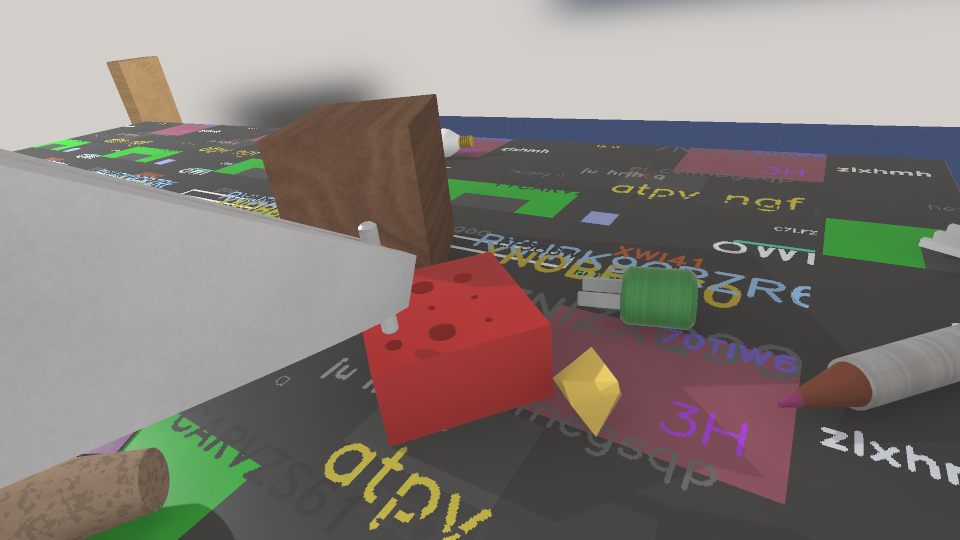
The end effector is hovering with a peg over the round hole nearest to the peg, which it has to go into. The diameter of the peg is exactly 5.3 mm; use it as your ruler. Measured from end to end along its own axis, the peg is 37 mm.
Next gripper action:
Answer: It's lined up and straight, so push it straight in.
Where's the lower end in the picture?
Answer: x=390, y=331
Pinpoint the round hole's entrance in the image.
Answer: x=394, y=344
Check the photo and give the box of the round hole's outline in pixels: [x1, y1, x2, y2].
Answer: [385, 339, 402, 350]
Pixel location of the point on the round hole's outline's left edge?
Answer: x=385, y=347
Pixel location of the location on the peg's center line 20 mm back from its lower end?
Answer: x=378, y=276
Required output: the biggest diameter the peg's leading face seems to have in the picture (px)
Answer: 11
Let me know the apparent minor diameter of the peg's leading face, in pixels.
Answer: 6
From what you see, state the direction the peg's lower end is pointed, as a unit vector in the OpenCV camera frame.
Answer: [0.11, 0.88, 0.47]
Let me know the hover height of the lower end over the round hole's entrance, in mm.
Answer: 5.4
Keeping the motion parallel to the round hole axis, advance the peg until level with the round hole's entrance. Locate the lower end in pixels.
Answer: x=394, y=344
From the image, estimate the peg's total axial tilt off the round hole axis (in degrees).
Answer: 0
